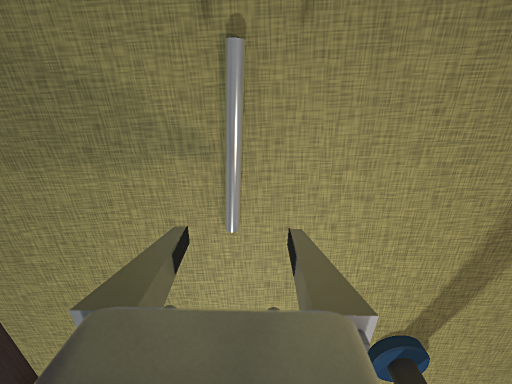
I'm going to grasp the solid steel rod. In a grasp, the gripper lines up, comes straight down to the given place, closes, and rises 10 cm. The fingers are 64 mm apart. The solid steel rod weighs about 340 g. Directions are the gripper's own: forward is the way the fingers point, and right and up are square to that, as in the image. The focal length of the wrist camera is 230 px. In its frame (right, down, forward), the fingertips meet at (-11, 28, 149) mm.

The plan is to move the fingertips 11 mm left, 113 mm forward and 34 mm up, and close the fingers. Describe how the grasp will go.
It's held firmly, and lifts cleanly.
